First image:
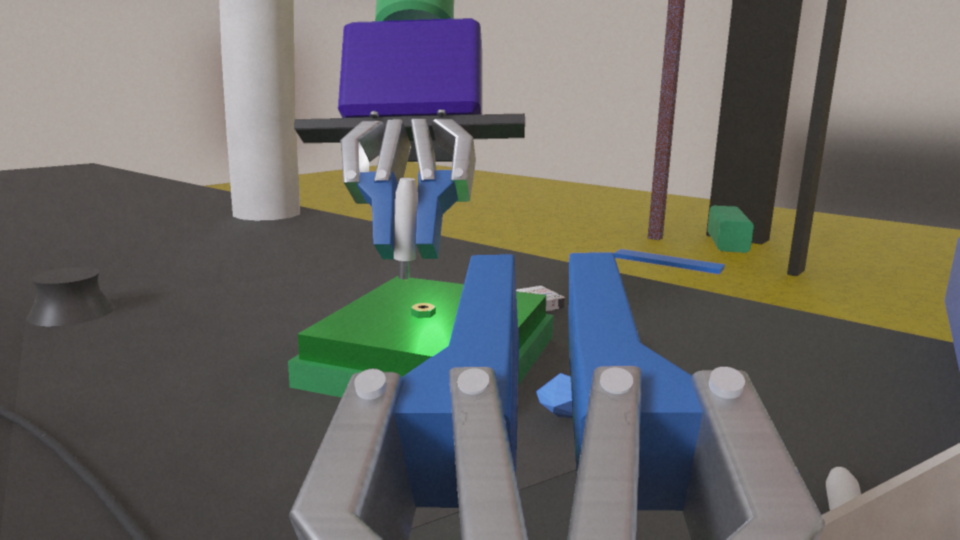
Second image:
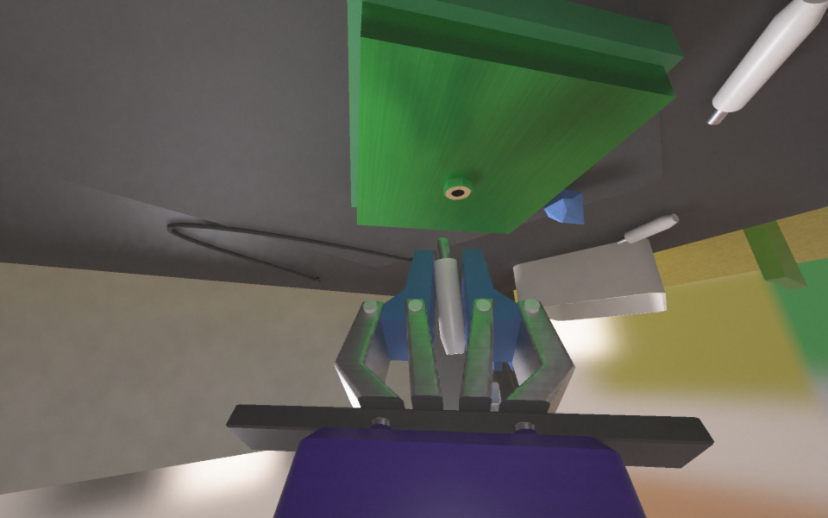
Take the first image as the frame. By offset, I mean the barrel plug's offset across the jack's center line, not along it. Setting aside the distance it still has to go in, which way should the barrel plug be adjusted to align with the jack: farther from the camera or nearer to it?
Farther

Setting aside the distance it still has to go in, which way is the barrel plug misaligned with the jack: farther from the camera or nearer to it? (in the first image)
Nearer

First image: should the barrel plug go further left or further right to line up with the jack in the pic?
further right

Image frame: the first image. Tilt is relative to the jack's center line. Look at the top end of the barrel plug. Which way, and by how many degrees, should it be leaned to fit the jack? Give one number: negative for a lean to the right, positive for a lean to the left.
+3°

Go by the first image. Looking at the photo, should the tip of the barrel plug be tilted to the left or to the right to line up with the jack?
To the right.
